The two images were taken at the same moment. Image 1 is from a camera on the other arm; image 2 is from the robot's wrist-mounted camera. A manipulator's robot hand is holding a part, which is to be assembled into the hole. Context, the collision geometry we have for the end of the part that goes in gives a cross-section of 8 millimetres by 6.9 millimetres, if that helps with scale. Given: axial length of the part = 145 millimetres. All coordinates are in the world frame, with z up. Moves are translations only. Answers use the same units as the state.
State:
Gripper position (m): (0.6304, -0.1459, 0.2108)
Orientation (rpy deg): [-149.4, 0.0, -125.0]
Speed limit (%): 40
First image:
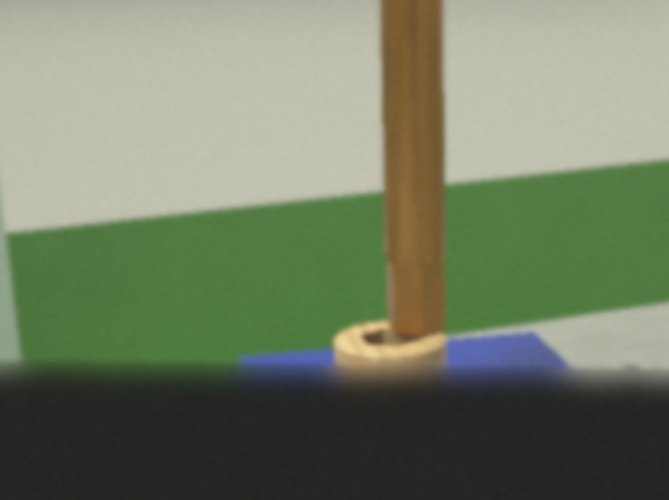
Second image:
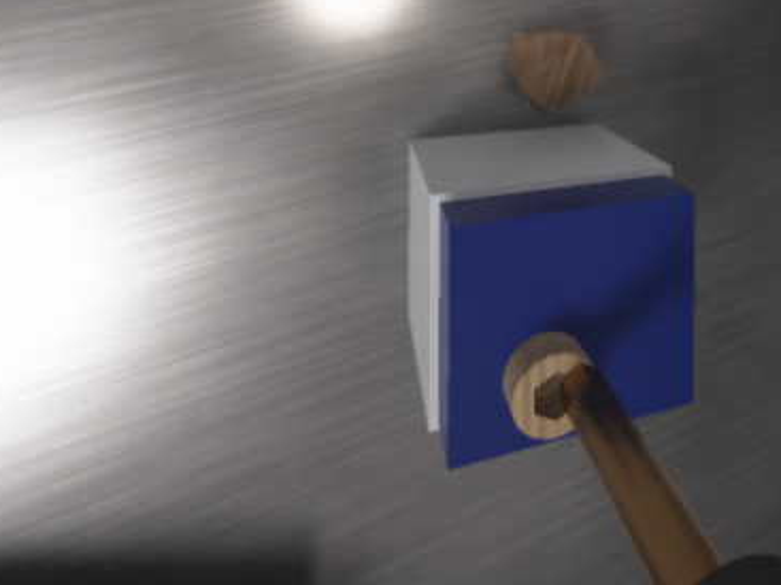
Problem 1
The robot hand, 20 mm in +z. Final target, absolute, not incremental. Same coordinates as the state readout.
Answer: (0.6304, -0.1459, 0.2308)
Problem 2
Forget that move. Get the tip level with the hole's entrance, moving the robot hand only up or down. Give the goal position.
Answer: (0.6304, -0.1459, 0.2107)
